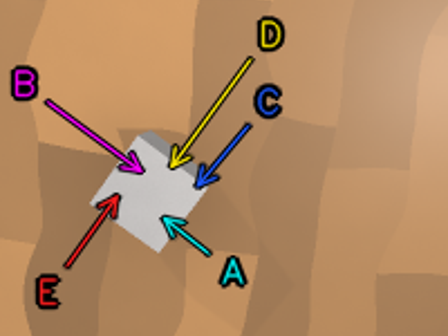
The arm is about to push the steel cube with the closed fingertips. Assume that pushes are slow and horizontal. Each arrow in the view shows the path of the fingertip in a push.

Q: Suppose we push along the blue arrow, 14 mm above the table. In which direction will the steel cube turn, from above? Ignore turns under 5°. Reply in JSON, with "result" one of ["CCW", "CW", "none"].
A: {"result": "CW"}
